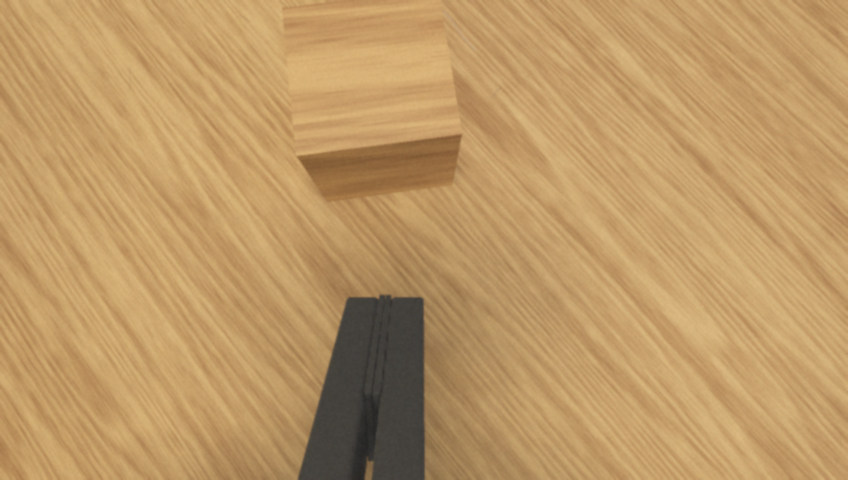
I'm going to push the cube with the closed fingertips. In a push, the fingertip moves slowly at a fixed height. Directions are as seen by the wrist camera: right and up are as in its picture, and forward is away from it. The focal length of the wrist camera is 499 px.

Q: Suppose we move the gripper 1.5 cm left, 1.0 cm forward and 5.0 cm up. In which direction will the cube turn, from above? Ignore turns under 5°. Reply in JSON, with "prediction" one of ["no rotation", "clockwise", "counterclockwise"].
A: {"prediction": "clockwise"}
